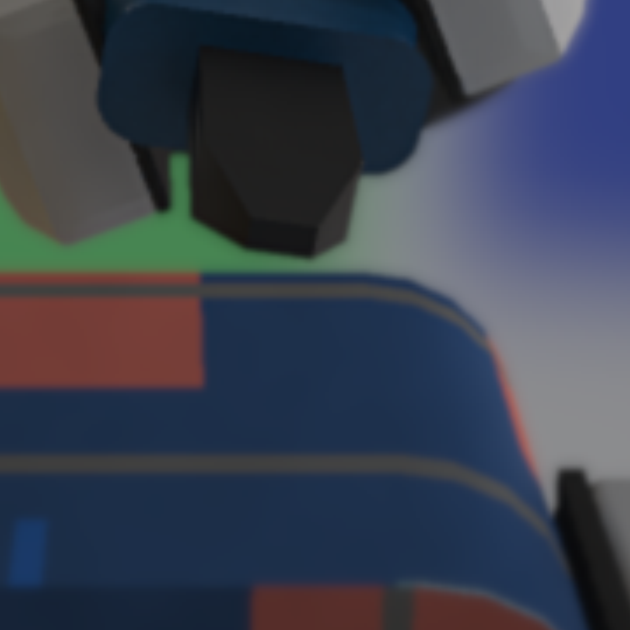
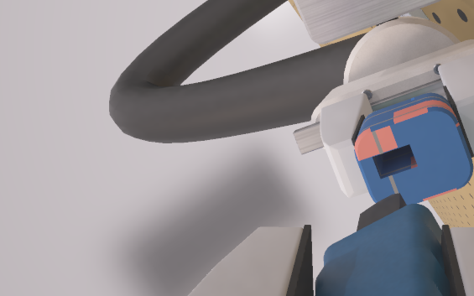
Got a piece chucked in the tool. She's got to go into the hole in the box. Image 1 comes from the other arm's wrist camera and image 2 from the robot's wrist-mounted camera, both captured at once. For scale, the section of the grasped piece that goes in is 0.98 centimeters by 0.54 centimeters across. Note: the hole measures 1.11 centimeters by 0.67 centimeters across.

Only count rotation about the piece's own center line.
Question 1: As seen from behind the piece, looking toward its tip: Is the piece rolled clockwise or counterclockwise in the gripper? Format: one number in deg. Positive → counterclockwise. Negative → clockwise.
+30
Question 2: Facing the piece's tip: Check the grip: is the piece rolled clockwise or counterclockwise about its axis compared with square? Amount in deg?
Clockwise, 30 degrees
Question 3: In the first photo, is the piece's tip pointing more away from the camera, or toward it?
Toward
